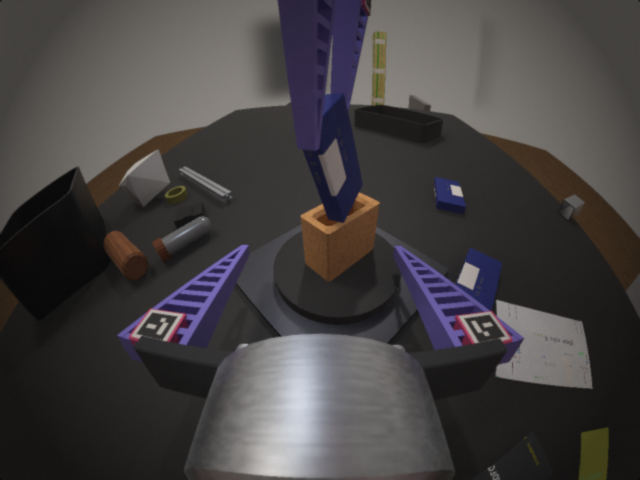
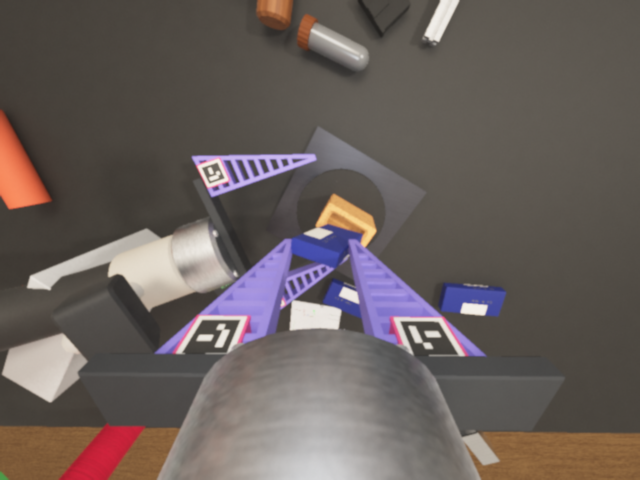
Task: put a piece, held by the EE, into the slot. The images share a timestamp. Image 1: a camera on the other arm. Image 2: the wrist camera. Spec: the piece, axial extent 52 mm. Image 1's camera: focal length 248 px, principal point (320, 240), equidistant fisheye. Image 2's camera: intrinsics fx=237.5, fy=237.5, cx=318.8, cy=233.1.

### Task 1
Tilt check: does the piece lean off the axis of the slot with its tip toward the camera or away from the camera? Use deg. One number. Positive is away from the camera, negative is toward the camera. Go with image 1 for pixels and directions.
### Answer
14

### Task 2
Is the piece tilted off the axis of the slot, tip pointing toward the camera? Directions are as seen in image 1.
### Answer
no
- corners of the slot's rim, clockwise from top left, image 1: (314, 216), (352, 195), (366, 202), (328, 224)

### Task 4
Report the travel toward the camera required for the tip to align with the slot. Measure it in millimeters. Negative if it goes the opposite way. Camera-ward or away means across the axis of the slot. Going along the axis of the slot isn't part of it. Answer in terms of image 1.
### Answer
-2.0

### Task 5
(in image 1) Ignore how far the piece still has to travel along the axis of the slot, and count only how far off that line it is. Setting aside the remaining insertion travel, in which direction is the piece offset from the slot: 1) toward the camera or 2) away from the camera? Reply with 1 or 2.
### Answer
1
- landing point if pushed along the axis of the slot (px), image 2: (343, 231)

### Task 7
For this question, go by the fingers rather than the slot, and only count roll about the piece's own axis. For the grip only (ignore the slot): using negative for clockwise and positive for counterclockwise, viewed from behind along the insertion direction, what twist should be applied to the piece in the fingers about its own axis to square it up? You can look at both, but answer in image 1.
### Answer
12°
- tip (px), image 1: (346, 201)
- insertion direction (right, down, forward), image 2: [0.13, -0.35, 0.93]

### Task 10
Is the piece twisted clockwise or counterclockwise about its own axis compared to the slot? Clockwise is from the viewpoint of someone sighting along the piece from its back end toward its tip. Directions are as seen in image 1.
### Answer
counterclockwise

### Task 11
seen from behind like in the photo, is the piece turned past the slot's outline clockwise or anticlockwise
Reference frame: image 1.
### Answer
anticlockwise
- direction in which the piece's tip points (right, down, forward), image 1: [0.25, 0.57, 0.78]
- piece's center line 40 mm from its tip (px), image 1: (327, 133)
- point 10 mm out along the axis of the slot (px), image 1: (342, 192)

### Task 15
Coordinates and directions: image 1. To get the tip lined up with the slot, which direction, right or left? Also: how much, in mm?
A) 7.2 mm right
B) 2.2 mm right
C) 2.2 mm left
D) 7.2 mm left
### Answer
C
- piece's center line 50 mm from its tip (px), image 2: (314, 252)
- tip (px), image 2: (343, 234)
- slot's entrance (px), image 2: (345, 228)
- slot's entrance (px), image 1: (341, 208)
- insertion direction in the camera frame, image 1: [0.03, 0.76, 0.65]
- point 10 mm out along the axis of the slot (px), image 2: (345, 232)

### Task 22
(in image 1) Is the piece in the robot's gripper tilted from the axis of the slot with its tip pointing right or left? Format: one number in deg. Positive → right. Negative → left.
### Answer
12

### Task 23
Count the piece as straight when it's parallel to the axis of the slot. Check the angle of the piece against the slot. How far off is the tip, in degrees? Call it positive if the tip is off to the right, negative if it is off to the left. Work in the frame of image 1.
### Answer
+12°
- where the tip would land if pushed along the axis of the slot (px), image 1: (346, 211)
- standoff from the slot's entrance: 5.9 mm
